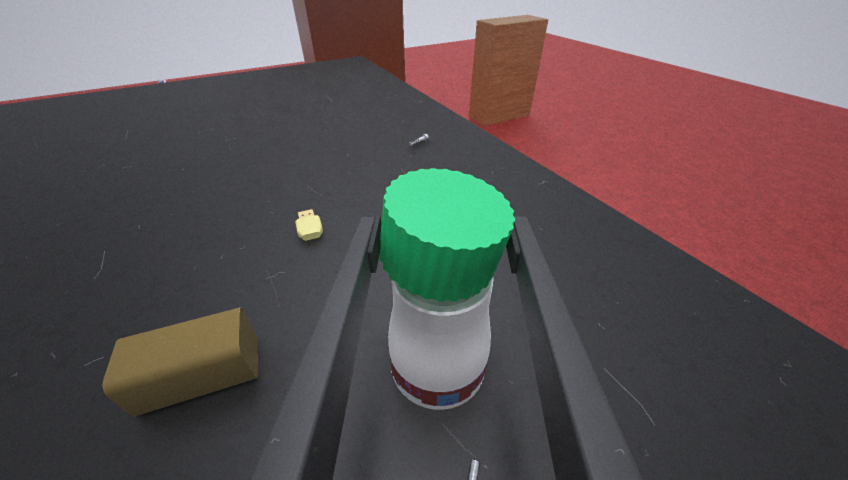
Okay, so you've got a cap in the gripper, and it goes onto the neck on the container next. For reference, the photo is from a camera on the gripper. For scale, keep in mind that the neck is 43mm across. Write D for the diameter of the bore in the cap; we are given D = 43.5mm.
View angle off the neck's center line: 44 degrees
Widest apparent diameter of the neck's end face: 98 px
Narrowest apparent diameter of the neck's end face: 71 px
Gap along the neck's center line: 8.0 mm
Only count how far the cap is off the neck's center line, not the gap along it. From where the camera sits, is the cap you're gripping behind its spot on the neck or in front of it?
Behind
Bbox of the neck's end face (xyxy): [393, 240, 491, 312]
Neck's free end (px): (442, 272)
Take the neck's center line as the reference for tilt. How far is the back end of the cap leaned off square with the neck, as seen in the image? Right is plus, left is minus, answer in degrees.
9°
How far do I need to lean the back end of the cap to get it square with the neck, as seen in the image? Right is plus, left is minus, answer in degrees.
-9°
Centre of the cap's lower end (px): (437, 255)
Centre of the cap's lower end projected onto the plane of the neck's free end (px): (437, 269)
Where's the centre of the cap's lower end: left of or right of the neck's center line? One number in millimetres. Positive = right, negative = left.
-2.2
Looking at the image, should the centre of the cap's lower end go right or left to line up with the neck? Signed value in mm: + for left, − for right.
-2.2
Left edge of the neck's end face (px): (393, 270)
